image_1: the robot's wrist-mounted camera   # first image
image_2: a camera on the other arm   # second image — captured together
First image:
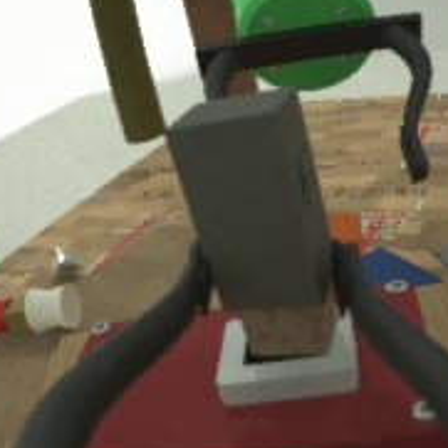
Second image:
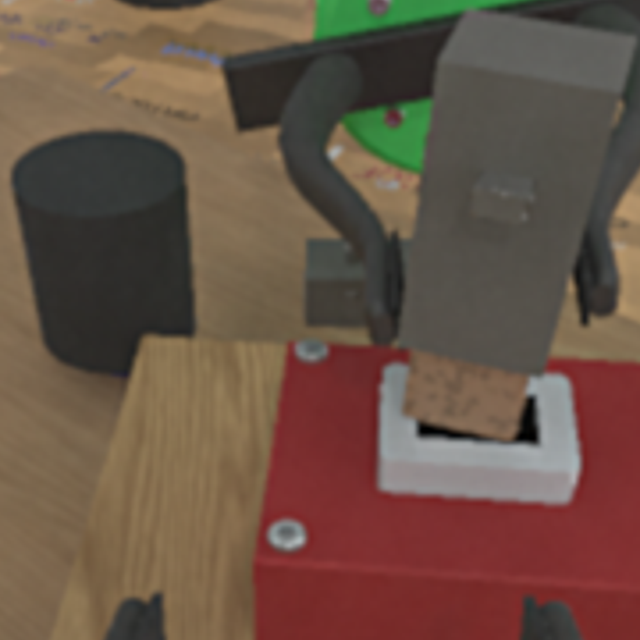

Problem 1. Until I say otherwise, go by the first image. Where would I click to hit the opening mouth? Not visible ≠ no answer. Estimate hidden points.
(286, 342)
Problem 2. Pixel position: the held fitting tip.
(296, 339)
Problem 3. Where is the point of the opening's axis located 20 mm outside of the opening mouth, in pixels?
(271, 281)
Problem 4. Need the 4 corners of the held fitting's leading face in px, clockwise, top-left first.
(267, 326), (336, 324), (328, 354), (254, 355)
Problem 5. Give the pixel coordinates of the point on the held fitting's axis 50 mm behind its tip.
(248, 167)
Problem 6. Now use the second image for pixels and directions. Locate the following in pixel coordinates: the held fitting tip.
(463, 408)
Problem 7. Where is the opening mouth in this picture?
(477, 415)
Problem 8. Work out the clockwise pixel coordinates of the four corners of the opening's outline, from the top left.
(420, 389), (533, 396), (537, 443), (419, 436)
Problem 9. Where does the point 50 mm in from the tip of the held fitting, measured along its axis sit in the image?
(518, 148)
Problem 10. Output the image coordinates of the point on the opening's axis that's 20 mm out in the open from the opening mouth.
(494, 325)
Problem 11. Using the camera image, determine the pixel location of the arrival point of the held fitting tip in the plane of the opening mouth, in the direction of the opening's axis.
(462, 412)
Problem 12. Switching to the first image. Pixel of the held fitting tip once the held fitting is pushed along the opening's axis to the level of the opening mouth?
(296, 342)
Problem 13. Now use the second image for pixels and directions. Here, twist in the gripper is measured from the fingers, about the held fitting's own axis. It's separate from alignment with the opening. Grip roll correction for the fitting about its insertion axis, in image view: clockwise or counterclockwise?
counterclockwise
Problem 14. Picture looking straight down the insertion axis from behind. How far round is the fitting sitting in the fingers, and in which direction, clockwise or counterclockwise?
14° clockwise
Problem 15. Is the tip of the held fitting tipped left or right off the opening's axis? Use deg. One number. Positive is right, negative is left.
-2
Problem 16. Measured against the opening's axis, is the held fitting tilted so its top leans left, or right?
right
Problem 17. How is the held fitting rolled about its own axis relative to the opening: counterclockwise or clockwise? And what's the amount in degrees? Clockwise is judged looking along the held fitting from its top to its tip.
clockwise, 13 degrees
